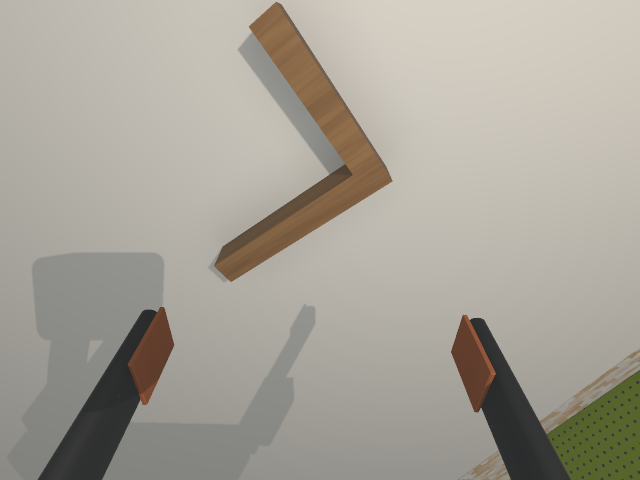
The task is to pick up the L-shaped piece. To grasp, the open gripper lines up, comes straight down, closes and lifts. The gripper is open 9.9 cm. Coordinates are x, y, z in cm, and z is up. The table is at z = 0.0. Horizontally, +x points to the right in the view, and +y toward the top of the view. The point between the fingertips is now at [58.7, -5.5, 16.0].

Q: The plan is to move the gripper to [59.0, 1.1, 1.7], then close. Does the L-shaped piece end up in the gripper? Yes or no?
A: Yes

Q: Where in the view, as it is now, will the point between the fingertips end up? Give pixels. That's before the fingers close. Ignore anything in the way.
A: [322, 71]

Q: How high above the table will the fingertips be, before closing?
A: 1.7 cm

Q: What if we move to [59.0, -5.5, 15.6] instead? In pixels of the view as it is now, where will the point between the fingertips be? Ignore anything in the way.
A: [323, 321]

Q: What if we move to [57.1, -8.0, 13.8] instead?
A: [278, 333]
